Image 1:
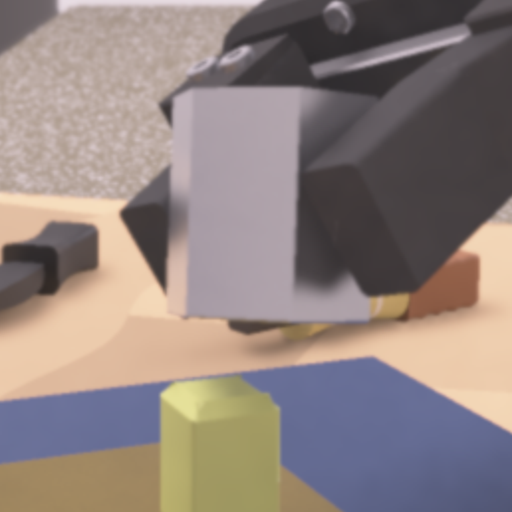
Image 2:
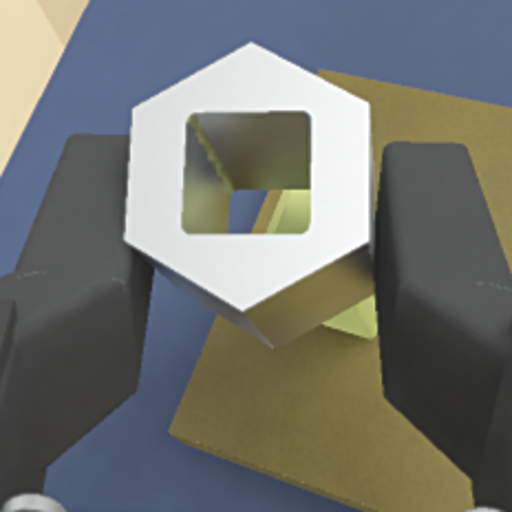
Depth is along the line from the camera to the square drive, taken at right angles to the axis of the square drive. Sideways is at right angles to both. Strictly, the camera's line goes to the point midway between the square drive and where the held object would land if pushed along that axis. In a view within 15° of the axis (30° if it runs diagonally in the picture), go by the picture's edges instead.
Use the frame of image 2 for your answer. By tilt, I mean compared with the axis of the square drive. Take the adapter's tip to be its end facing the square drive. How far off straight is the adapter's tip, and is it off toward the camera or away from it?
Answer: 13°, away from the camera
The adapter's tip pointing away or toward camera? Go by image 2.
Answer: away
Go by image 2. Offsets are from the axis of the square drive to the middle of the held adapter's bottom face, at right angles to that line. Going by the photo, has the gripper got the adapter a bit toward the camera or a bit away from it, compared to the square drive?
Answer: A bit toward the camera, 4.6 mm.
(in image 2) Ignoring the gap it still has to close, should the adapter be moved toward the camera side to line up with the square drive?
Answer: No
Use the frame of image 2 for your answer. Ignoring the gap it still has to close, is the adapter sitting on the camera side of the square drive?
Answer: Yes
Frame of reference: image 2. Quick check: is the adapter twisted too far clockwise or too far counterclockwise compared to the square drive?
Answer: counterclockwise
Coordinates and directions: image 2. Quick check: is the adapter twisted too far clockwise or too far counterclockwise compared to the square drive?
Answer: counterclockwise
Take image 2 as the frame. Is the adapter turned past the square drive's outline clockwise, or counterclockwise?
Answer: counterclockwise
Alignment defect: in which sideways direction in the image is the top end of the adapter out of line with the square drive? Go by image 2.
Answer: Right
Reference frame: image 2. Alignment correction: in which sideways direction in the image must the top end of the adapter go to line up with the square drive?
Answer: Left
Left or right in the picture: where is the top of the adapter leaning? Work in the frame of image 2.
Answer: Right
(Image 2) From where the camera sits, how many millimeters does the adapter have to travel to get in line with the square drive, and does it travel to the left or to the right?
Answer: 4.9 mm, to the right
